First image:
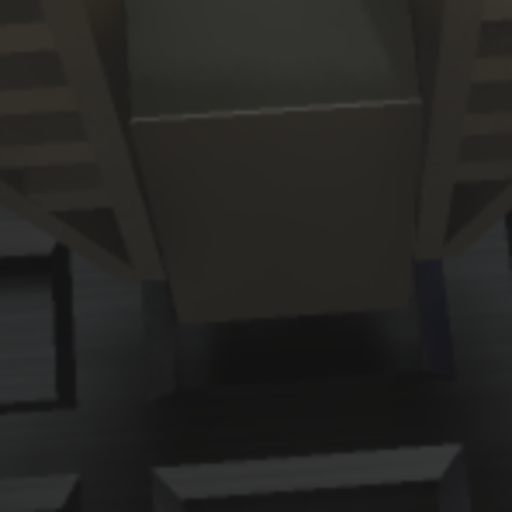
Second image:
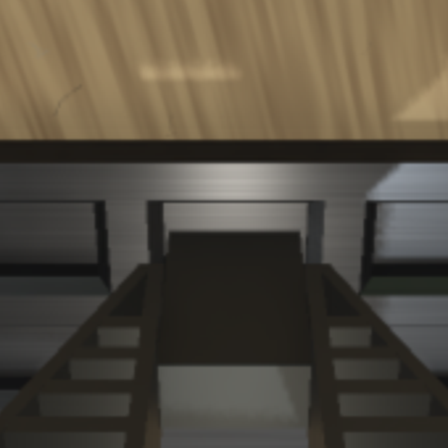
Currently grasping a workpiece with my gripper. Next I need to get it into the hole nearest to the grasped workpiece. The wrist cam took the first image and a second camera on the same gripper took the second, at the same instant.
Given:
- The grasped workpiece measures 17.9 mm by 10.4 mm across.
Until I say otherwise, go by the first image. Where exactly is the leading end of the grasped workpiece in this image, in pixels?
(289, 257)
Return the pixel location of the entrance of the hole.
(294, 294)
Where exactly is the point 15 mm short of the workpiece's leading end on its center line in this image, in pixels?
(279, 140)
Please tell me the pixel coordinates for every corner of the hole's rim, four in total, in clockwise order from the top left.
(162, 231), (412, 213), (428, 359), (171, 378)
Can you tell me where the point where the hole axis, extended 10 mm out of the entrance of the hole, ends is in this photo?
(288, 226)
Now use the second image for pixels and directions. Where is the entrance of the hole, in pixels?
(235, 249)
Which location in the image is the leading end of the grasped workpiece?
(234, 260)
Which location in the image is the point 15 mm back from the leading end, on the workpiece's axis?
(234, 336)
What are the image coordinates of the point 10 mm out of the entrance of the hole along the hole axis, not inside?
(235, 296)
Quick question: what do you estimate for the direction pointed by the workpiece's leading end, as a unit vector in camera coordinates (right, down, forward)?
[0.00, -0.49, 0.87]
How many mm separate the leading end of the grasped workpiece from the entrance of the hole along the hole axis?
3.8 mm
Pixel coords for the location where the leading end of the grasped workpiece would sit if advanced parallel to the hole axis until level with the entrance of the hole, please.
(234, 243)
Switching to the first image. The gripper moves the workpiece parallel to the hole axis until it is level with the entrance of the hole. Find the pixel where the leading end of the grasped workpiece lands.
(291, 282)
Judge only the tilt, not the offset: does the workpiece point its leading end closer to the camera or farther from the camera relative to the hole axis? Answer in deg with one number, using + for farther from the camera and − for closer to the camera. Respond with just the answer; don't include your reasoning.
0
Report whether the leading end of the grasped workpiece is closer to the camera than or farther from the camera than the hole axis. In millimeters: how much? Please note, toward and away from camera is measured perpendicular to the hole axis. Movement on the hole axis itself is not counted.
1.1 mm farther
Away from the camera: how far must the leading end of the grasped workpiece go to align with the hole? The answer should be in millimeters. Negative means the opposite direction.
-1.1
